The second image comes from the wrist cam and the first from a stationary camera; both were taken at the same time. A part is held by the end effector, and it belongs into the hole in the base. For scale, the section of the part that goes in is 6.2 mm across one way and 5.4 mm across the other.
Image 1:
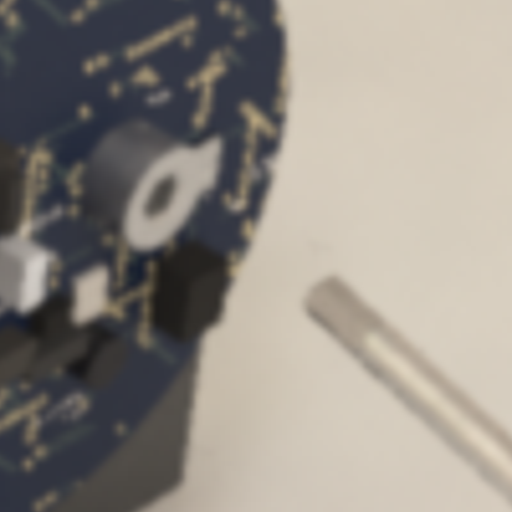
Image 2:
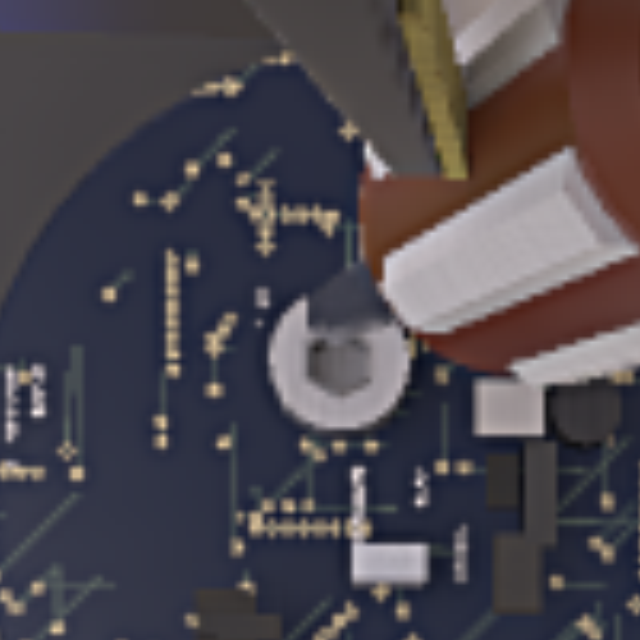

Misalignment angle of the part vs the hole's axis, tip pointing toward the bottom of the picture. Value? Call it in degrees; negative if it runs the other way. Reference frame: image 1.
-11
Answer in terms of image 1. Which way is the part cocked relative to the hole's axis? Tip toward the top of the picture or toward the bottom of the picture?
Up
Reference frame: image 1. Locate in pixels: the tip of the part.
[319, 292]
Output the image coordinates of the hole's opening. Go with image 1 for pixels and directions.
[164, 199]
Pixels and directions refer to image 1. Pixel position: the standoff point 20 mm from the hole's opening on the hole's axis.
[281, 269]
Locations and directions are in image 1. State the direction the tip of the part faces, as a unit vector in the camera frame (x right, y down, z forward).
[-0.58, -0.60, 0.55]
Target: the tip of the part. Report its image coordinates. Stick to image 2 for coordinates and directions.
[334, 315]
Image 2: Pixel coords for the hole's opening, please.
[339, 359]
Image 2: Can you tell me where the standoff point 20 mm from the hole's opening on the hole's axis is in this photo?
[335, 326]
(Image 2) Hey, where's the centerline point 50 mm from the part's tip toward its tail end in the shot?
[426, 264]
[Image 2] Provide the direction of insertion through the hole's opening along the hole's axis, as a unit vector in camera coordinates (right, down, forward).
[-0.10, -0.05, 0.99]
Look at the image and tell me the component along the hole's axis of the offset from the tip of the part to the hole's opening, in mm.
26.2 mm
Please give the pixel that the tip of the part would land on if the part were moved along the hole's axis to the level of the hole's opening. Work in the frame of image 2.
[339, 359]
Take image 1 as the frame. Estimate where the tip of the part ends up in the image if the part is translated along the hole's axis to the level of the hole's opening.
[164, 198]
